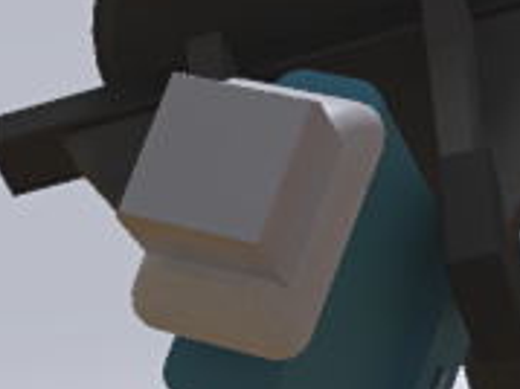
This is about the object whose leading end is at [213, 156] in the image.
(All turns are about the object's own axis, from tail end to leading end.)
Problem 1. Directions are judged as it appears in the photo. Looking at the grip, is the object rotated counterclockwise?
No
